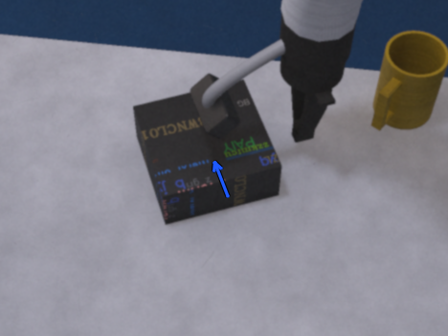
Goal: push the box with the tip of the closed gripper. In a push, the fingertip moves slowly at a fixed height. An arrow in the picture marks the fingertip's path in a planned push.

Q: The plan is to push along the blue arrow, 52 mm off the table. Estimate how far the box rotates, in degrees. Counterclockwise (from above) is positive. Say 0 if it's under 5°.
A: 0
